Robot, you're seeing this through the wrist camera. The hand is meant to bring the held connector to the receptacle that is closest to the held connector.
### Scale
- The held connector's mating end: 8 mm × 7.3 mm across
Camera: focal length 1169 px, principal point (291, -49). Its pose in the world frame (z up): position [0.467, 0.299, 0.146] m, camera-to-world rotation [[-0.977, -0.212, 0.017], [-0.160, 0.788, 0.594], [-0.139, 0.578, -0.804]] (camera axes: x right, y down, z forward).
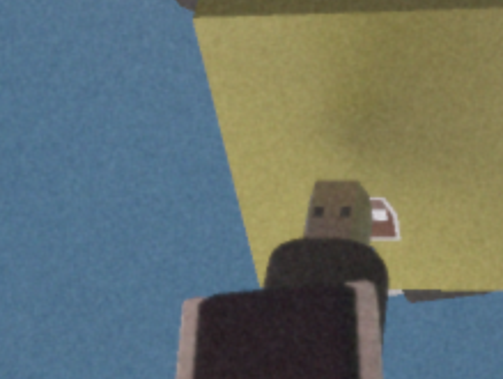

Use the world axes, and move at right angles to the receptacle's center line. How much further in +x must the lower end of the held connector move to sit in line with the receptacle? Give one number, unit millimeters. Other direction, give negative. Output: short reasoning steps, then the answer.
Move right ≈ 3.6 mm, along [-0.99, -0.11, 0.00]
Move away from the camera ≈ 14.2 mm, along [-0.11, 0.99, 0.00]
x: 3.6 × -0.99 + 14.2 × -0.11 = -5.1 mm
Answer: -5.1

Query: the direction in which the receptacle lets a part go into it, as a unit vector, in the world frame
[0.00, 0.00, -1.00]

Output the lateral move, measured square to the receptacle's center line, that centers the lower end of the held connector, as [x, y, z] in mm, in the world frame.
[-5.1, 13.7, 0.0]

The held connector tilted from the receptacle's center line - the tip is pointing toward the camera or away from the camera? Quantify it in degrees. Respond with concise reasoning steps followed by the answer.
Tip at (340, 198)
10 mm back along its center line: (331, 257)
If it were straight, that would be at (332, 257)
The difference has a component of 0.3 px away from the camera
At about 5.19 px/mm, that's 0.3 / 5.19 = 0.1 mm
Its back end leans asin(0.1 / 10) = 1° that way, so its tip points toward the camera
Answer: toward, 1°

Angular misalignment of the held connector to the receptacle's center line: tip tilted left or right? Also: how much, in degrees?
right, 1°

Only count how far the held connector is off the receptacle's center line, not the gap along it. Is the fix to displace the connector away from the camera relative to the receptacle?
Yes

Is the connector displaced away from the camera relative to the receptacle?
No

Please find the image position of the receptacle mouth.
(364, 218)

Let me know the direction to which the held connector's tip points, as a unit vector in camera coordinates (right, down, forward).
[0.15, -0.58, 0.80]

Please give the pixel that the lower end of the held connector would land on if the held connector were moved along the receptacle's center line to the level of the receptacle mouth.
(348, 147)
